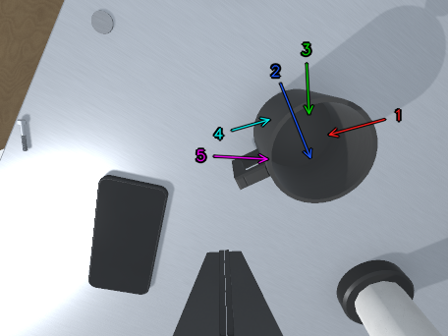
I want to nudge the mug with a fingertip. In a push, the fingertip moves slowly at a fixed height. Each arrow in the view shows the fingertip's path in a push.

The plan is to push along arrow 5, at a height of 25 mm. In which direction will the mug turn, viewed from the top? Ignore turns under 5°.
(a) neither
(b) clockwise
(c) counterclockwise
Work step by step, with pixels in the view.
The push goes from [214, 156] to [267, 159].
In the view, it goes mostly right.
The center of mass is at [297, 141].
The push's line passes below the center of mass.
Pushing right, below the center of mass, turns it counterclockwise.
Answer: c
